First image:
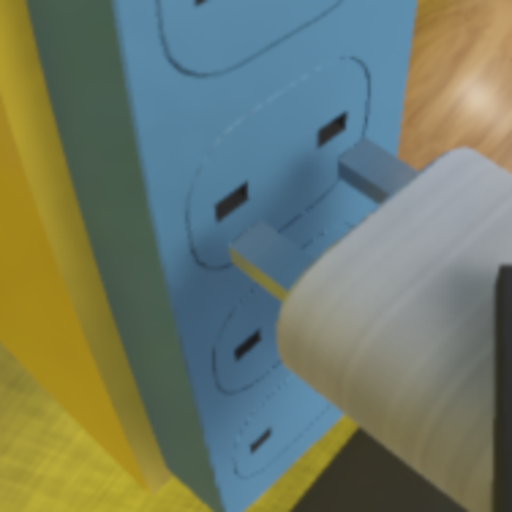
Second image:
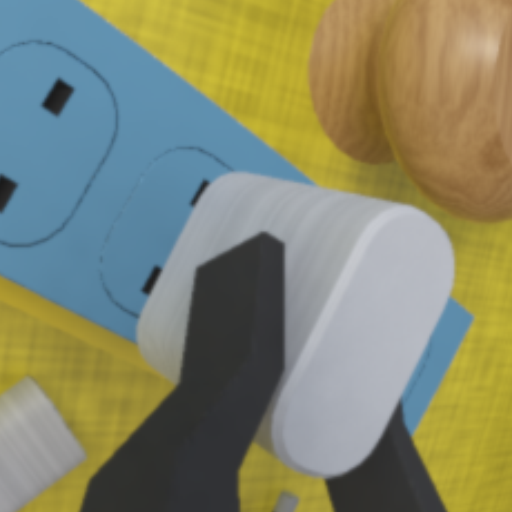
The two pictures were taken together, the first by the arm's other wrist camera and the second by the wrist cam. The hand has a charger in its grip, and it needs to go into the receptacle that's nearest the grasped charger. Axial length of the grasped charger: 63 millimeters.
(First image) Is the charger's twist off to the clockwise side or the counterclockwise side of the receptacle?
counterclockwise
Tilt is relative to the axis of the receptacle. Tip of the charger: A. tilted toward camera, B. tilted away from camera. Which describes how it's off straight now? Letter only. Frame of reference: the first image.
B
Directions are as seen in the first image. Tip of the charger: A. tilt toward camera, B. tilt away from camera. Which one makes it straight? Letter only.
A
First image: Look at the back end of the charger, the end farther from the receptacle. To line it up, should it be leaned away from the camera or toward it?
Away
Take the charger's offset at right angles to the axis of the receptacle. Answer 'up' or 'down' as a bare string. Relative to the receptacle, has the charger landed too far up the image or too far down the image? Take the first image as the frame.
down
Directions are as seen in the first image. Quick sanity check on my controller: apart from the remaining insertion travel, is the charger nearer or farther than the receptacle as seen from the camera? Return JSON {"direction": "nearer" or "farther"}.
{"direction": "nearer"}
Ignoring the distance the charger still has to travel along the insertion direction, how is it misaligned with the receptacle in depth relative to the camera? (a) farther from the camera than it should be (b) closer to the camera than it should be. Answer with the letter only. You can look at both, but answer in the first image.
b
